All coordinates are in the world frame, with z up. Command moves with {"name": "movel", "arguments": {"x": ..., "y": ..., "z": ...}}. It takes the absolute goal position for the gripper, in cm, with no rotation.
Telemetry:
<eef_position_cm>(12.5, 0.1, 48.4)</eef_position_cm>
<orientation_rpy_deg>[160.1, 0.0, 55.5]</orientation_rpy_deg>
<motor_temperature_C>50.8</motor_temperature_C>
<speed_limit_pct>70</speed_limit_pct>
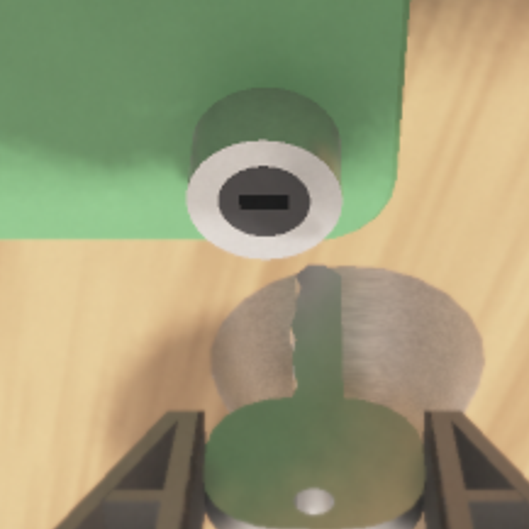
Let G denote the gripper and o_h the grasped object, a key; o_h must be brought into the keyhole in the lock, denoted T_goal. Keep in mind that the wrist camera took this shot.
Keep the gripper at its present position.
{"name": "movel", "arguments": {"x": 12.5, "y": 0.1, "z": 48.4}}
